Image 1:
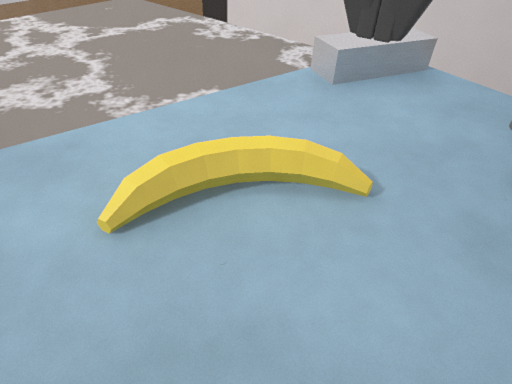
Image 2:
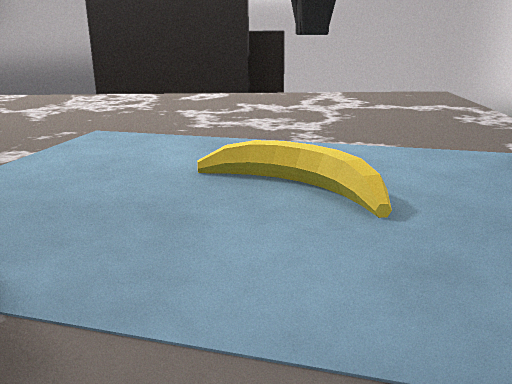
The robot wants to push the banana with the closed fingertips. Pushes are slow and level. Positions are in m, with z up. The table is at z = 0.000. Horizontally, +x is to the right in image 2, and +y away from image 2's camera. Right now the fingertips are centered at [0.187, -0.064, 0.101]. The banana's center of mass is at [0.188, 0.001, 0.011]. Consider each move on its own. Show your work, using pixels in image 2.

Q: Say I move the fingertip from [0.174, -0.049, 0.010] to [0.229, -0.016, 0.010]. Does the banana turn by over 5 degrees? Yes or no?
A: Center of mass: [300, 166]
Path: [282, 192] to [363, 174]
Looking along the push, its line passes 0.036 m right of the center of mass.
Pushing on the right turns it counterclockwise.
Answer: Yes

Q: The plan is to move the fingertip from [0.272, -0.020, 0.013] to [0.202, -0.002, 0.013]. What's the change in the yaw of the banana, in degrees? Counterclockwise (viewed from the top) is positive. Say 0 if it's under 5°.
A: Center of mass: [300, 166]
Path: [431, 172] to [320, 165]
Looking along the push, its line passes 0.001 m right of the center of mass.
The fingertip meets that side 46° from head-on, so it slides along it, and the force ends up left of the center of mass.
That turns it clockwise.
Answer: -13

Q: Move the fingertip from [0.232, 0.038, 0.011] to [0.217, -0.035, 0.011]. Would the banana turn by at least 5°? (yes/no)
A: Center of mass: [300, 166]
Path: [352, 152] to [351, 182]
Looking along the push, its line passes 0.036 m left of the center of mass.
Pushing on the left turns it clockwise.
Answer: yes

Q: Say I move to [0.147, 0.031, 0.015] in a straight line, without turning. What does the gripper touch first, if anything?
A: Path of the gripper's tip: [311, 34] to [241, 151]
Height above the table: 0.101 m to 0.015 m
After 0.122 m, a finger hits the banana at [256, 144].
Answer: The banana
